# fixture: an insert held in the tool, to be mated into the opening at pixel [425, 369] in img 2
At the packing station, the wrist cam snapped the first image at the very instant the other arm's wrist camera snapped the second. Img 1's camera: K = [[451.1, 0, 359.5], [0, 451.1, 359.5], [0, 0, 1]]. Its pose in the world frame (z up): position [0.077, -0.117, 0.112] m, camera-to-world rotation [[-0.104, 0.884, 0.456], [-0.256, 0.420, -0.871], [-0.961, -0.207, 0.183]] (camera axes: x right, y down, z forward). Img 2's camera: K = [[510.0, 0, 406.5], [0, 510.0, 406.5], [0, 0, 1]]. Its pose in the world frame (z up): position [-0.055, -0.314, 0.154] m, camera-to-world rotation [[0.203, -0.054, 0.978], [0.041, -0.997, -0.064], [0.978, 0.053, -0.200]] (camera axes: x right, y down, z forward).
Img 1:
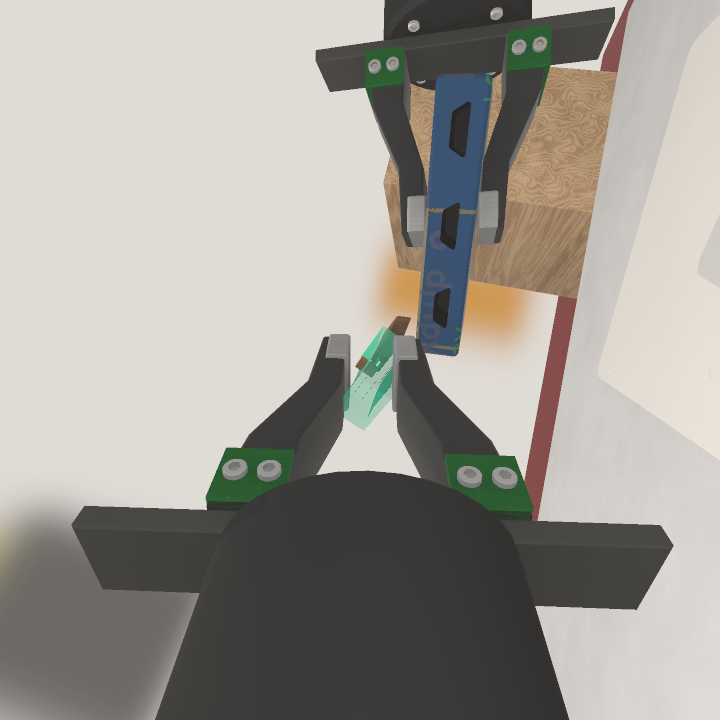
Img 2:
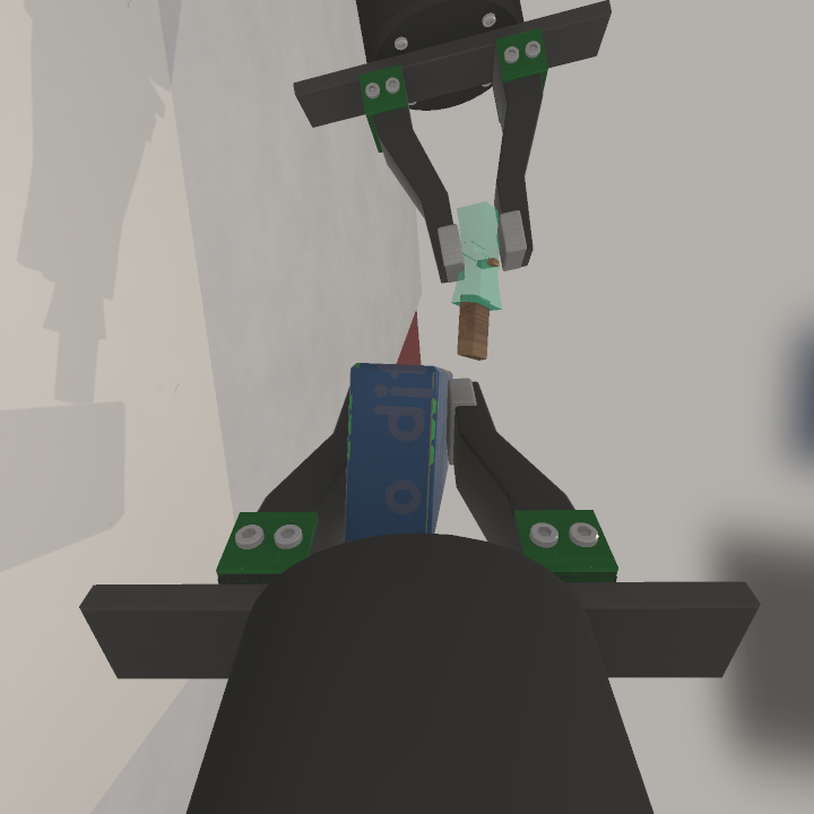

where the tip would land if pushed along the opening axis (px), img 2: [473, 371]
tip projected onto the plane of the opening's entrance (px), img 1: [397, 323]

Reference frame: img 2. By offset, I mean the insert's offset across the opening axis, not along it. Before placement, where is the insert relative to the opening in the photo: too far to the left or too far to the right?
It's too far to the right.

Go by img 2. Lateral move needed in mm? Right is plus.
-19.4 mm
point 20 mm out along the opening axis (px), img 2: [427, 318]

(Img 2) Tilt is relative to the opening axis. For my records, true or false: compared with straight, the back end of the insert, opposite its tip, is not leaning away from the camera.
False

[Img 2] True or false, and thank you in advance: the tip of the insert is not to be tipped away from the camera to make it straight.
False
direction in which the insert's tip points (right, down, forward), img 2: [-0.06, 1.00, -0.03]
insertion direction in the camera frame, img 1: [0.26, -0.42, 0.87]
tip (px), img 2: [474, 357]
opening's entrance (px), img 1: [441, 307]
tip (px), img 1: [395, 328]

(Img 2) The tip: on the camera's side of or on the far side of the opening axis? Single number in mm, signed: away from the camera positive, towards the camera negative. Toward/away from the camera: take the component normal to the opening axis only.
+9.2
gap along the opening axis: 5.8 mm
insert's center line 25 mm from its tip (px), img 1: [383, 355]
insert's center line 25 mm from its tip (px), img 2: [477, 297]
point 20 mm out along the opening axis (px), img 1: [436, 323]

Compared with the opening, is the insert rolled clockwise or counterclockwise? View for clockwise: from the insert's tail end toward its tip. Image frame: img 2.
clockwise
